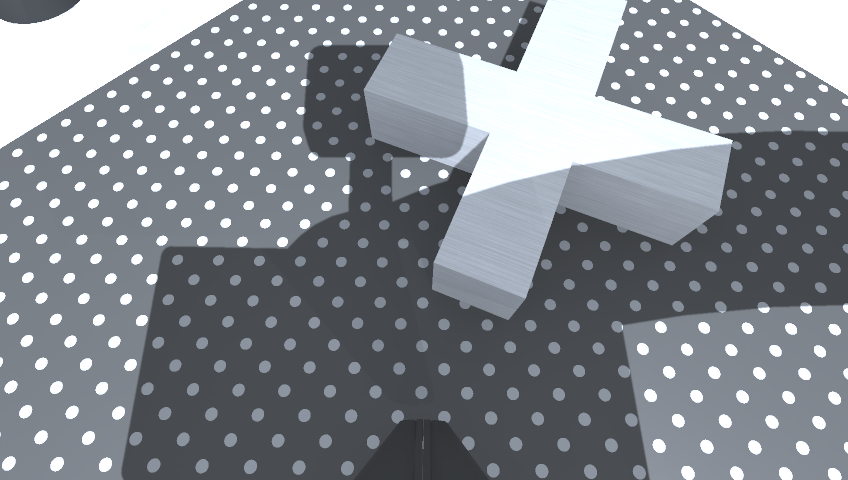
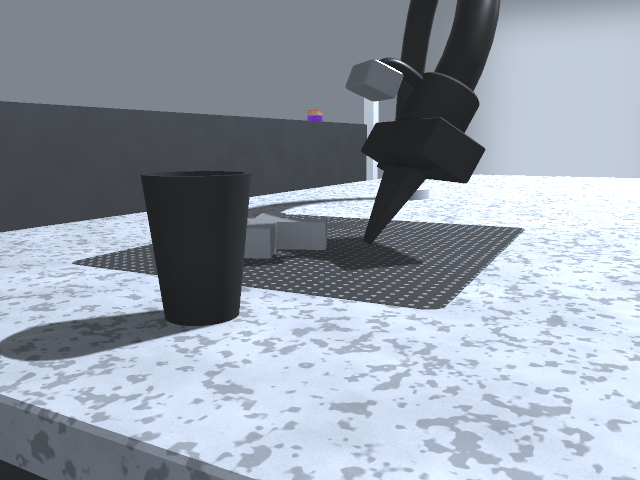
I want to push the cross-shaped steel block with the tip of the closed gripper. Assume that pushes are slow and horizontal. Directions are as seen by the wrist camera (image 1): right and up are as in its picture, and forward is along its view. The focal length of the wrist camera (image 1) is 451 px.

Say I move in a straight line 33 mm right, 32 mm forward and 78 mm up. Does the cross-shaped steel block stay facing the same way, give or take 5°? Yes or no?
Yes
